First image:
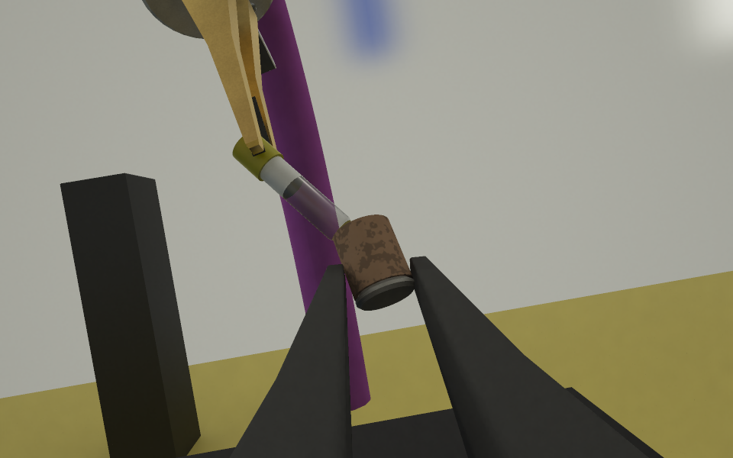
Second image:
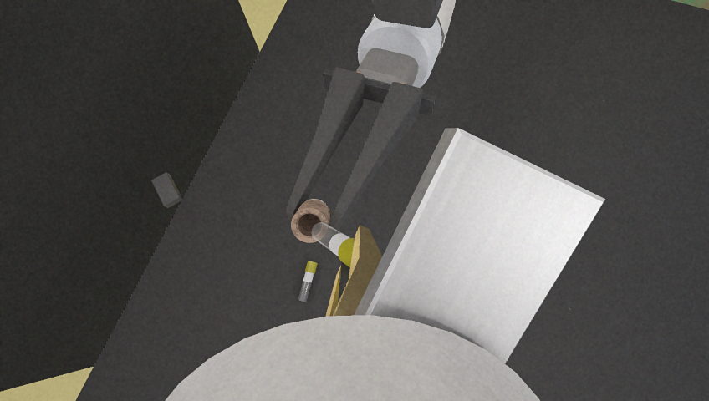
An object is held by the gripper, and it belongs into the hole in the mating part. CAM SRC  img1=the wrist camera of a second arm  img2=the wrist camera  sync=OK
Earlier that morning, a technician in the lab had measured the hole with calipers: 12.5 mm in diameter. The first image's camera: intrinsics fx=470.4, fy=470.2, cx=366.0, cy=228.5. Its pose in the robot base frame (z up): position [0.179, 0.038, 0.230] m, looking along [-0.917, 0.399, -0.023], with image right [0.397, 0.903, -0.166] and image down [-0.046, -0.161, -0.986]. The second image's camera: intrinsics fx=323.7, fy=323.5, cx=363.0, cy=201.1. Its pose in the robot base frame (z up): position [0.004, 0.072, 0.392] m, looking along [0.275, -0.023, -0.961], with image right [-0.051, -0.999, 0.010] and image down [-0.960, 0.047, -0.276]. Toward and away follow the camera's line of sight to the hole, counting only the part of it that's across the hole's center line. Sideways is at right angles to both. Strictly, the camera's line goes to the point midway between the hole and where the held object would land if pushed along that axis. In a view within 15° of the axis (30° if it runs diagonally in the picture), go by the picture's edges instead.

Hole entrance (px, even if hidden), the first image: (361, 230)
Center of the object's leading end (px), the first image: (341, 230)
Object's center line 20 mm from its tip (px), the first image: (297, 191)
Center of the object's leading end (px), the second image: (319, 230)
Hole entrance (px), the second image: (309, 225)
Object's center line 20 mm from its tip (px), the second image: (336, 242)
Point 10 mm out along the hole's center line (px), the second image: (306, 231)
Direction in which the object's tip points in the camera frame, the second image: [-0.52, -0.19, 0.84]
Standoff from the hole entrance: 3 mm
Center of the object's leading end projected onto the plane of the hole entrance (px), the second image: (320, 229)
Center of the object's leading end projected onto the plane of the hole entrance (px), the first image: (344, 237)

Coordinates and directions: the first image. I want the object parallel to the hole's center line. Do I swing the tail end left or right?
Right

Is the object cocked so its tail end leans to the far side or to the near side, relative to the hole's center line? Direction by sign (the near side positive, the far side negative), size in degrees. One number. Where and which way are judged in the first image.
11

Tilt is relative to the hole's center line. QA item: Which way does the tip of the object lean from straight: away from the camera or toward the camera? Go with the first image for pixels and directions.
The tip leans 11° away from the camera.
